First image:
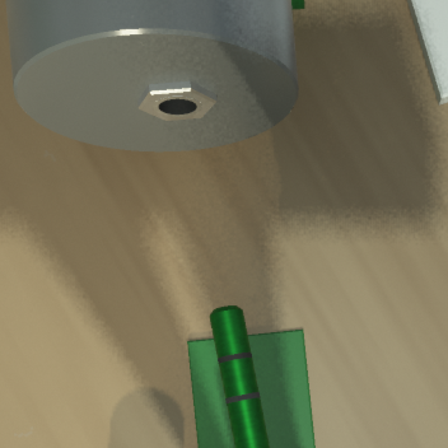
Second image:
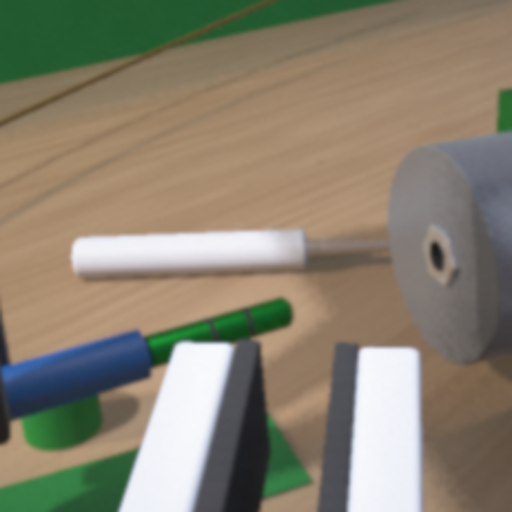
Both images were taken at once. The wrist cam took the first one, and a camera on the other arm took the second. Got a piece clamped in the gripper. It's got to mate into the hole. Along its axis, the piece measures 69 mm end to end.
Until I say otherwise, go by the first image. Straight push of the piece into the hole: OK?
No. Tilt the piece's tail end 6° left, pivoting on its tip. Shift the piece 5.5 mm left and 1.3 mm closer to the camera. Then guide it straight in.
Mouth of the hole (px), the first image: (177, 106)
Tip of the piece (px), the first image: (225, 308)
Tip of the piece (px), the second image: (289, 310)
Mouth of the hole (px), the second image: (437, 256)
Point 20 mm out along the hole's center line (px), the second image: (355, 274)
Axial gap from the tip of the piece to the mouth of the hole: 37.0 mm
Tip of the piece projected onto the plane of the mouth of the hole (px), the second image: (448, 273)
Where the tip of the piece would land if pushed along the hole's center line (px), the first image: (208, 109)
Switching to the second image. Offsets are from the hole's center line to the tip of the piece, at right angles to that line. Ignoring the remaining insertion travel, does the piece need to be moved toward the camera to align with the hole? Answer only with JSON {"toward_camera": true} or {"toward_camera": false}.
{"toward_camera": false}
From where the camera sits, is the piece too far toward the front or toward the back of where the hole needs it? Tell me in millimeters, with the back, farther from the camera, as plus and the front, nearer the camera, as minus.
-3.5 mm
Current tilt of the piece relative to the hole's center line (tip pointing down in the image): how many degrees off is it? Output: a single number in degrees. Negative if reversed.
-3
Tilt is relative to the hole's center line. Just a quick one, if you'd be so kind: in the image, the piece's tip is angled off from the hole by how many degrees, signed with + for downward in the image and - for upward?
-3°
